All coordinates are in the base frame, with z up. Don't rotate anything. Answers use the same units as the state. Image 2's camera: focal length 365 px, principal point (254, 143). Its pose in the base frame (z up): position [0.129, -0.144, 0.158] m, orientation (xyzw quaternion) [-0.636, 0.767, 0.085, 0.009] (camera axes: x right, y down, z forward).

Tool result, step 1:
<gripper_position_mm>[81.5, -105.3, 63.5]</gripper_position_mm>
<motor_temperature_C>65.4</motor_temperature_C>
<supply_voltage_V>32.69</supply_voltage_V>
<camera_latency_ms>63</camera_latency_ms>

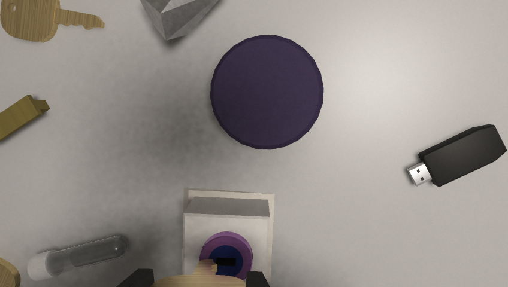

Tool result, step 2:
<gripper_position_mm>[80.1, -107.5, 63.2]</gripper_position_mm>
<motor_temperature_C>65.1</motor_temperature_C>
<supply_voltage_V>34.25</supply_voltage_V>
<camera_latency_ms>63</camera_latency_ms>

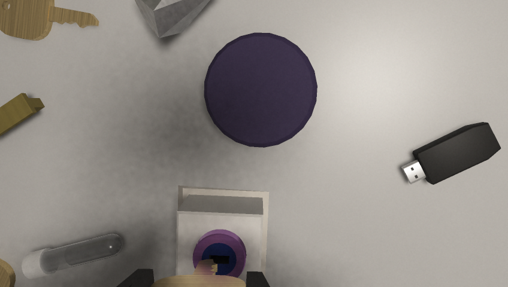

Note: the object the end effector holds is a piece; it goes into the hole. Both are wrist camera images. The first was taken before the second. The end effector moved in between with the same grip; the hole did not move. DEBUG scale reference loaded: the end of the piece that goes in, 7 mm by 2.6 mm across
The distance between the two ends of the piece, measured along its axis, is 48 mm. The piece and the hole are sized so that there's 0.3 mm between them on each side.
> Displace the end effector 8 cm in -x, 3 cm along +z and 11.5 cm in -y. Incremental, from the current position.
[-80.0, -115.0, 30.0]
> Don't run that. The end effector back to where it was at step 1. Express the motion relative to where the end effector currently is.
[1.4, 2.2, 0.3]
